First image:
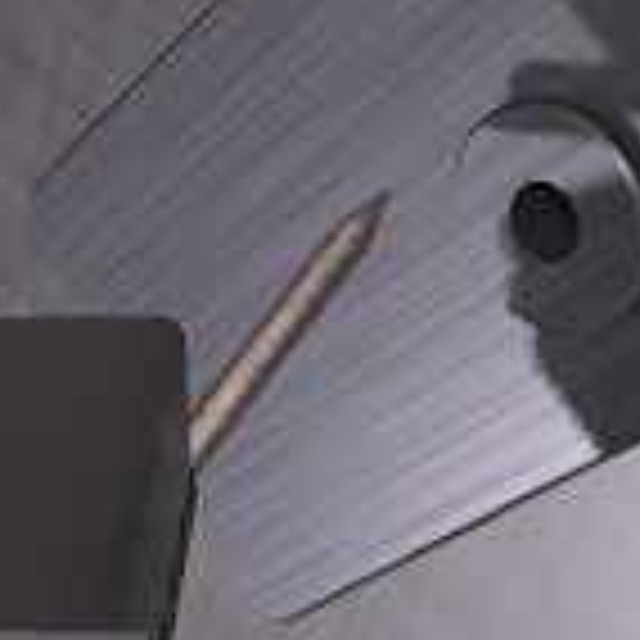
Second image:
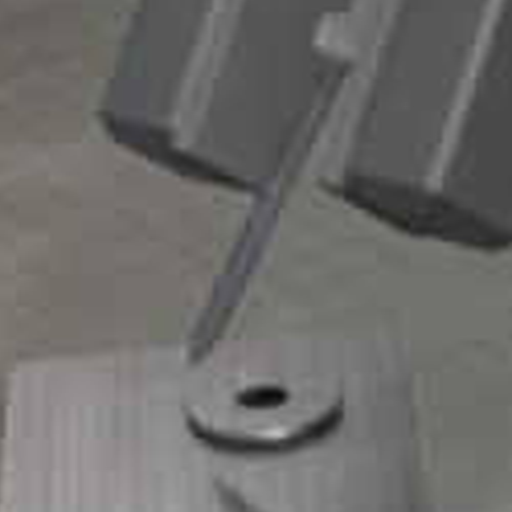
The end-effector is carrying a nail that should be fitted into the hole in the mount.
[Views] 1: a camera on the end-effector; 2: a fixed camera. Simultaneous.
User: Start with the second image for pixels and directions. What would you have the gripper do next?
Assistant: Swing the nail's rear end 22° left and 25° away from the camera, pivoting on its tip. Shift the nail 7 mm right and 4 mm away from the camera. Then slide it straight in.
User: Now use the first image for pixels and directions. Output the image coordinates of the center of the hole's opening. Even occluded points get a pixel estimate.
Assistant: [544, 222]
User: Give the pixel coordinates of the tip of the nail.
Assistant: [388, 190]
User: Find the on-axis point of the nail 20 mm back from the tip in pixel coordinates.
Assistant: [208, 425]
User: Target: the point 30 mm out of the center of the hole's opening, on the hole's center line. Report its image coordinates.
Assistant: [228, 378]
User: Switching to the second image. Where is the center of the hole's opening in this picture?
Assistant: [262, 397]
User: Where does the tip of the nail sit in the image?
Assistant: [190, 367]
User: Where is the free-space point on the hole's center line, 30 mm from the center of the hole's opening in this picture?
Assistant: [232, 132]
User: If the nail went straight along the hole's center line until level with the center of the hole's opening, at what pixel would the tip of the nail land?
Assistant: [197, 424]
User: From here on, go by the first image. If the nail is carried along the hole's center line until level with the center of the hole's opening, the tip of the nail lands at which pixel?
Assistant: [451, 163]
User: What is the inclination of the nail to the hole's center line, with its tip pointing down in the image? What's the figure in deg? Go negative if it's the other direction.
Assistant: -26
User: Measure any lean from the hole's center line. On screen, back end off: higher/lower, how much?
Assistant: Lower, 26°
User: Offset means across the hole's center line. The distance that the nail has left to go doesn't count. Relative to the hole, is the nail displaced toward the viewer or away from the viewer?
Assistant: Away from the viewer
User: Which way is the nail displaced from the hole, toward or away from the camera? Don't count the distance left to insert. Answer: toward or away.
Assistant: away
